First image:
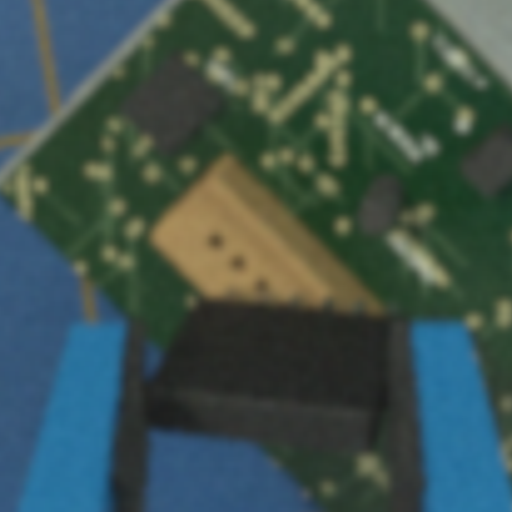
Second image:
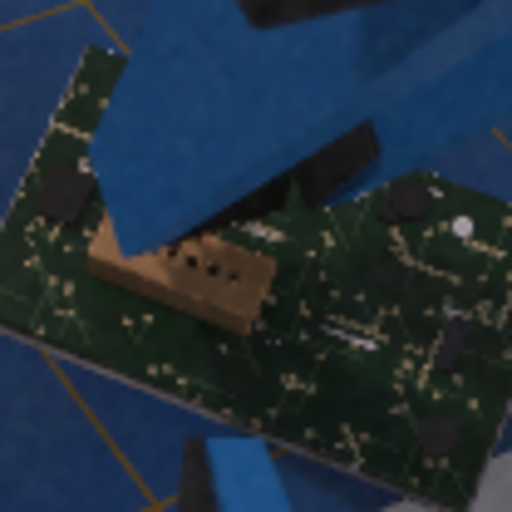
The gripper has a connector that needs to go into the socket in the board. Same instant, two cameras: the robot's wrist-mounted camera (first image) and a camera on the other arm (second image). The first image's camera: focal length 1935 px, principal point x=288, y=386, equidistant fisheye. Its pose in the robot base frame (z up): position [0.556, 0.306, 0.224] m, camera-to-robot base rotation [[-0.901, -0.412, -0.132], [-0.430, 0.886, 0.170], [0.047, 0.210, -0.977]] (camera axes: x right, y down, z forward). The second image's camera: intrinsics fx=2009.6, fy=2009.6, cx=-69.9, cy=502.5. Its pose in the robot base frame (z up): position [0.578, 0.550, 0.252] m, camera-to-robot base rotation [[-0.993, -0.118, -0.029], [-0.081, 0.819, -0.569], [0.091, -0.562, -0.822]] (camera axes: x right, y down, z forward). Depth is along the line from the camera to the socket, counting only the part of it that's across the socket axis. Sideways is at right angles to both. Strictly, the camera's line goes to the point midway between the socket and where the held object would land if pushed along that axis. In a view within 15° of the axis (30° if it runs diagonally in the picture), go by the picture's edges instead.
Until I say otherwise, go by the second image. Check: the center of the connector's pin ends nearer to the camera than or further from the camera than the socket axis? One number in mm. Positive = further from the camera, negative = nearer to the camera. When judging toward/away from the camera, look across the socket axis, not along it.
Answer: 3
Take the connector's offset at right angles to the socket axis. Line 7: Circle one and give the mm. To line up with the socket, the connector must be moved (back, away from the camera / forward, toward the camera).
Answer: Forward, toward the camera, 3 mm
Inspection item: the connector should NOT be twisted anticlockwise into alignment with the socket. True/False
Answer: True
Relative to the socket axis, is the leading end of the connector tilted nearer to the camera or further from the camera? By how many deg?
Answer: 0 degrees
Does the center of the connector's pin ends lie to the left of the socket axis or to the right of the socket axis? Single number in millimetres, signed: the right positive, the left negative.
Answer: 3
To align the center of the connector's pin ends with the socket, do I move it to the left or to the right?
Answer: Left
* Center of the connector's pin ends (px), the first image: x=312, y=300
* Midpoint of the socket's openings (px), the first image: x=272, y=299
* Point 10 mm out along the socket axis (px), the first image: x=254, y=337
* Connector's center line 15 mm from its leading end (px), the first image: x=285, y=359
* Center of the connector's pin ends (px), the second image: x=208, y=236
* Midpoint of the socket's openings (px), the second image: x=182, y=257
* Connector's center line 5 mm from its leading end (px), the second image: x=211, y=222
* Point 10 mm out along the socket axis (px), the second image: x=187, y=230
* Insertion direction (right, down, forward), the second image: [0.05, 0.29, 0.96]
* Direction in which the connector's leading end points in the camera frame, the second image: [0.05, 0.29, 0.96]
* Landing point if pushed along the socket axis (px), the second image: x=207, y=241
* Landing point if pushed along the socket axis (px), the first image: x=315, y=293
